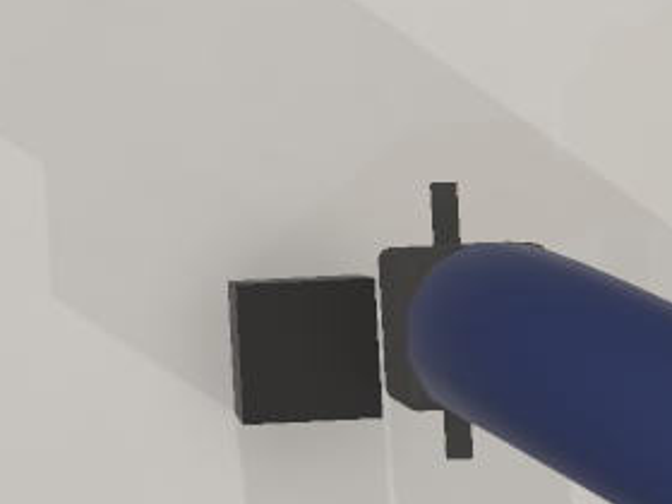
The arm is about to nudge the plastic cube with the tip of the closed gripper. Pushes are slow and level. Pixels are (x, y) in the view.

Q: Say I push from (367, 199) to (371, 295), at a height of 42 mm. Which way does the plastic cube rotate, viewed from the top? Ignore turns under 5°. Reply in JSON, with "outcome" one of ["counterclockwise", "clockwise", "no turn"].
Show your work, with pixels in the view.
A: In the view, it goes mostly down.
The center of mass is at (302, 347). Projected to the push's height, it's at (306, 349).
The push's line passes right of the center of mass.
Pushing down, right of the center of mass, turns it clockwise.
Answer: {"outcome": "clockwise"}
